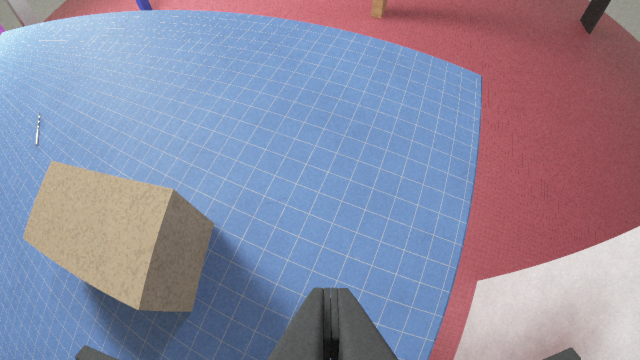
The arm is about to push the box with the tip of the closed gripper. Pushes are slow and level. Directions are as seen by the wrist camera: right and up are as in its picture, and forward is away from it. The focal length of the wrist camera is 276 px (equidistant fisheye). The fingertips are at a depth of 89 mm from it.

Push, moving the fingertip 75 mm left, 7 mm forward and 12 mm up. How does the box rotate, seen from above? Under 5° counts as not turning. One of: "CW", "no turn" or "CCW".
no turn

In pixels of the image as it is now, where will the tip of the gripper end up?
(147, 250)
